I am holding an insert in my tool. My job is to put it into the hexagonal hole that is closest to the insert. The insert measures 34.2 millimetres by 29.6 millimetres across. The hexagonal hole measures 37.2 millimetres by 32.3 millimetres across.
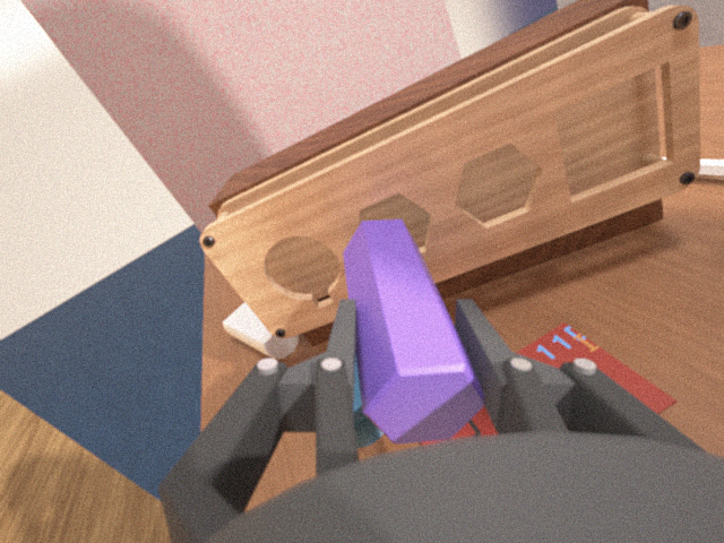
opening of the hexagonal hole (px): [393, 231]
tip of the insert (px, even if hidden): [380, 249]
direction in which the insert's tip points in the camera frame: [-0.10, -0.53, 0.84]
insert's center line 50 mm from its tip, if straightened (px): [386, 321]
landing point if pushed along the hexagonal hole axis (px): [380, 244]
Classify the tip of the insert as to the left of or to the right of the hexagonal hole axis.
left
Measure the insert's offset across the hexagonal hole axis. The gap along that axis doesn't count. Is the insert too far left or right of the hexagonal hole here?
left
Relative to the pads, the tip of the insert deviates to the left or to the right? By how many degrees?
left, 6 deg
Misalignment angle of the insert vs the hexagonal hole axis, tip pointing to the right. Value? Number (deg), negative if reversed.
-6
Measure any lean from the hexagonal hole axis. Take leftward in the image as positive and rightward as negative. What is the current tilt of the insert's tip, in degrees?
6°
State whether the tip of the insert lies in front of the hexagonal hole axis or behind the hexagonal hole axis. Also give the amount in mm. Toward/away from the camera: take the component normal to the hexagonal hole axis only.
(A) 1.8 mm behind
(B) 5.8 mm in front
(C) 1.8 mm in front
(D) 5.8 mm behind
D
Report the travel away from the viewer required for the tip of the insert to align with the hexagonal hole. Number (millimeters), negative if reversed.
-5.8
